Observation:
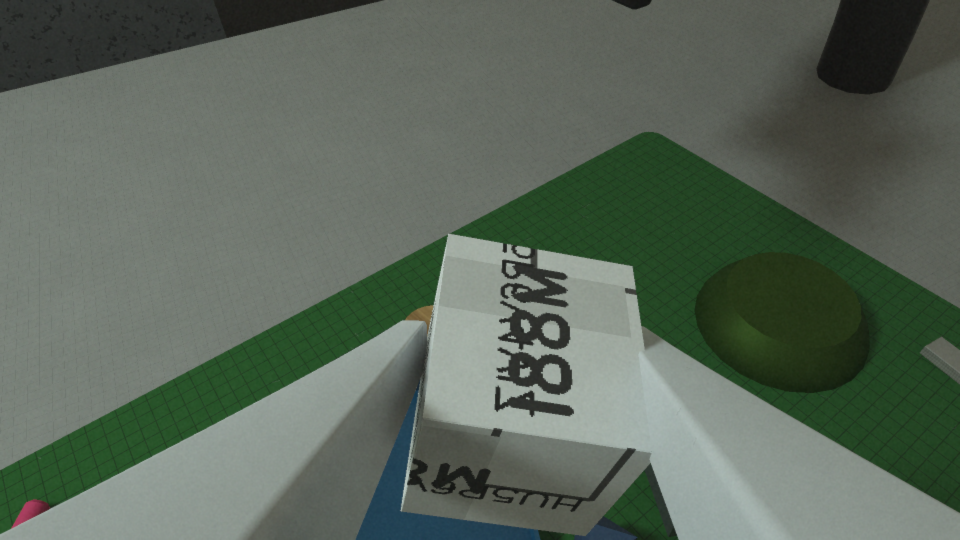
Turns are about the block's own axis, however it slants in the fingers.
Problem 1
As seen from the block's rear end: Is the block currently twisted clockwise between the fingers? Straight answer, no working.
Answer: Yes

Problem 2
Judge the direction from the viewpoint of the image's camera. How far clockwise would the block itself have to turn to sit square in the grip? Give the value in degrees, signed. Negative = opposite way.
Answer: -13
